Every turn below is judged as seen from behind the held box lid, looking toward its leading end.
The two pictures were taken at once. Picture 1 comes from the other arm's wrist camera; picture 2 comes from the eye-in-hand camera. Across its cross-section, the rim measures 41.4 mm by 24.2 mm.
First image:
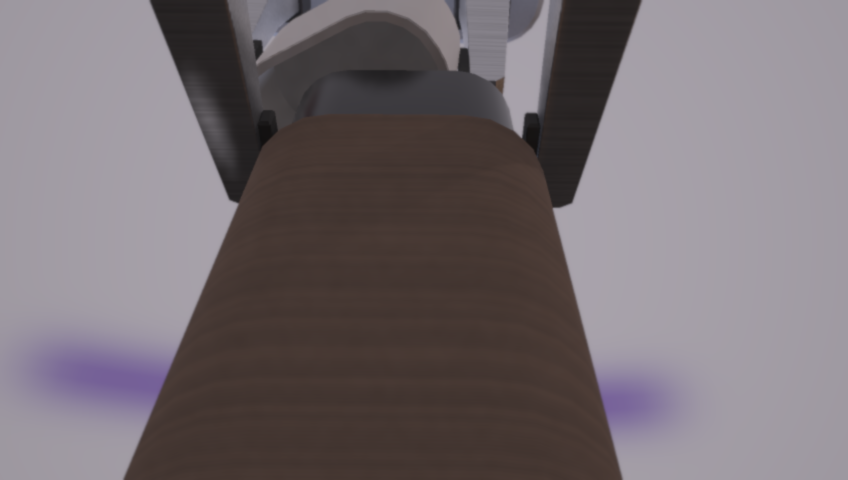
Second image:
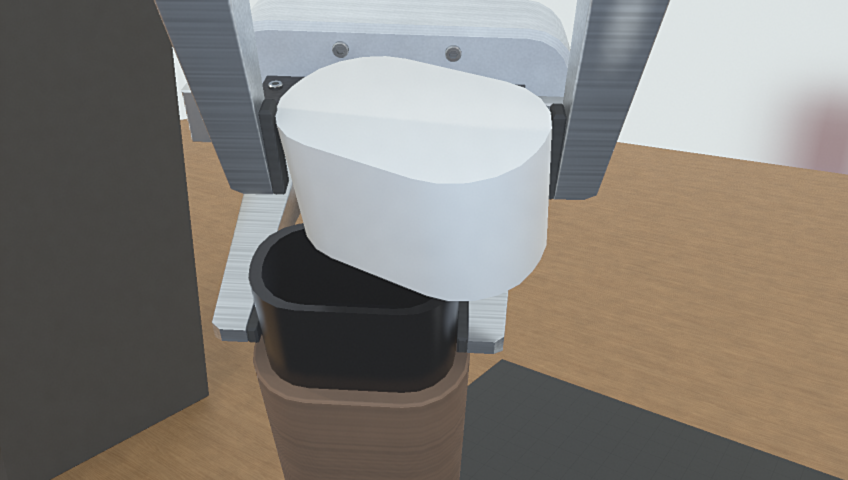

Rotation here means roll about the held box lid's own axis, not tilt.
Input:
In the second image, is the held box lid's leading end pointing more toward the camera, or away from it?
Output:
away
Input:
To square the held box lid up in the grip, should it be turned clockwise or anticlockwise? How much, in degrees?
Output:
anticlockwise, 30°
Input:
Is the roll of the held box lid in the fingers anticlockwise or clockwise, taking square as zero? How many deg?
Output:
clockwise, 30°
